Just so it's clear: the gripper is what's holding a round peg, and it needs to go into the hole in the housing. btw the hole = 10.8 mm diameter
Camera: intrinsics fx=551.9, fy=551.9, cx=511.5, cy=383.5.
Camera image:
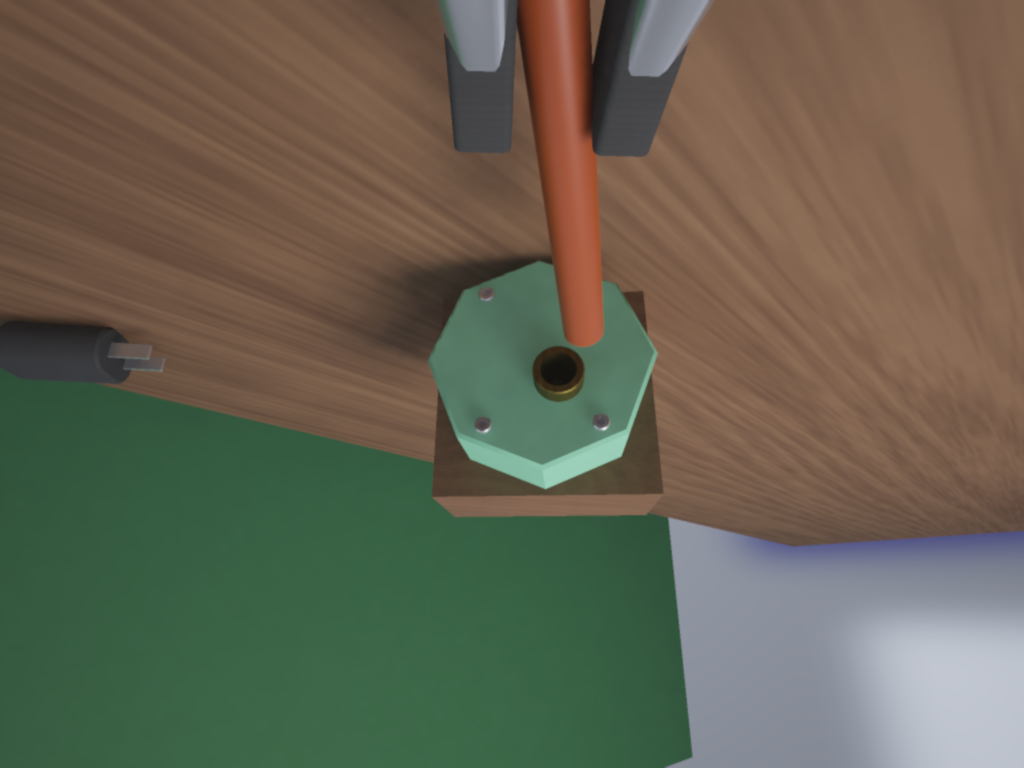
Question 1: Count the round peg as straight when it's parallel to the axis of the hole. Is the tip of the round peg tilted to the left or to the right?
The tip is tilted to the right.
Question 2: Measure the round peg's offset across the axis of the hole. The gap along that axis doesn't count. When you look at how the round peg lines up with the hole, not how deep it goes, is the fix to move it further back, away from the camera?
No
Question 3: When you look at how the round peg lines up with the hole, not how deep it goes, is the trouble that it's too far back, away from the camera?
Yes
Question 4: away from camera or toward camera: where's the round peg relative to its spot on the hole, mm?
away from camera, 2.5 mm
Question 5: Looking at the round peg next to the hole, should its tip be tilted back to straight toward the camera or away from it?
Its tip should be tilted back away from the camera.
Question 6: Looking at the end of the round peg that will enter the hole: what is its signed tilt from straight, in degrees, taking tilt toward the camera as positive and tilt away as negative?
8°
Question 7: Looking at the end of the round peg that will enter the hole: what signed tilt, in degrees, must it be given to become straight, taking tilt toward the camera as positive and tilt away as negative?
-8°
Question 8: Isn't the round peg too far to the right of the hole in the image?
Yes
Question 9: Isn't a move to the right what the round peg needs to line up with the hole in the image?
No
